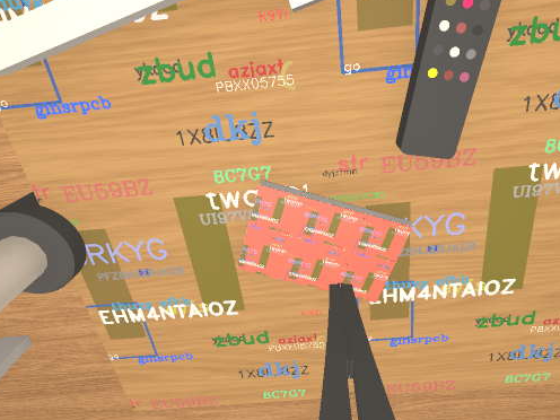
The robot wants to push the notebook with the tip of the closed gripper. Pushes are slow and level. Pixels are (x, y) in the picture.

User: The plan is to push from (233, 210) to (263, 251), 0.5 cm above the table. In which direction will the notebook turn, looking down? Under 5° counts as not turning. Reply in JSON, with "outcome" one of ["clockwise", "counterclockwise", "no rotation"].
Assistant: {"outcome": "counterclockwise"}
